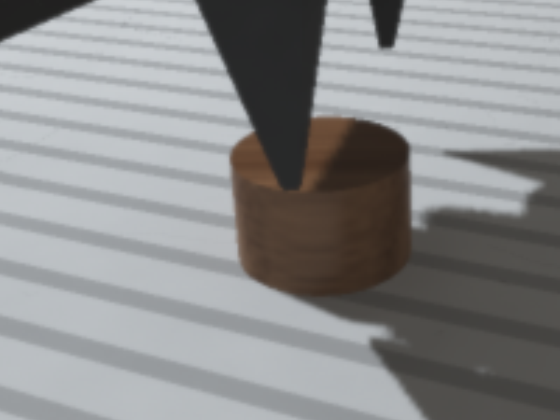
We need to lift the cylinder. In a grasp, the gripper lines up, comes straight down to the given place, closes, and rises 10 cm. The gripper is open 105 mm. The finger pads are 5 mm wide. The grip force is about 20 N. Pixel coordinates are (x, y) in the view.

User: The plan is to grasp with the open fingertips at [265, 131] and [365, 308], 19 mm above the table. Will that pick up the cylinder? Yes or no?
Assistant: Yes
